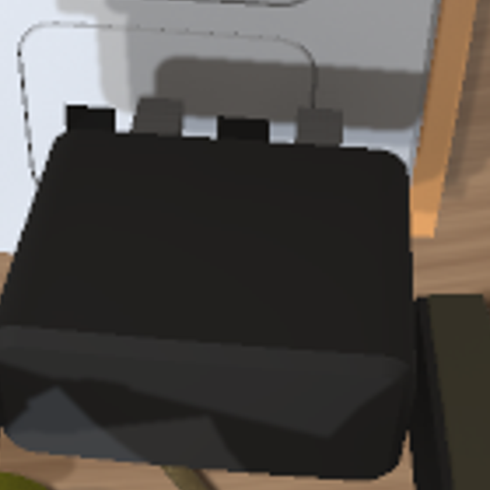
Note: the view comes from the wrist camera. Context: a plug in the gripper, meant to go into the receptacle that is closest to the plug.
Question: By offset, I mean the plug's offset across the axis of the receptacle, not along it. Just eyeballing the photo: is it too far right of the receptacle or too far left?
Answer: It's too far right.

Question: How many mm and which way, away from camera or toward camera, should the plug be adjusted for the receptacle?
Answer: 5 mm away from the camera.

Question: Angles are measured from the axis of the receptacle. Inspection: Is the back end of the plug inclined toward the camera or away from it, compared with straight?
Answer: The back end is inclined 2.3° toward the camera.

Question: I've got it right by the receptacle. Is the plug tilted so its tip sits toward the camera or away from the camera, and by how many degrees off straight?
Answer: Tip away from the camera, 2.3°
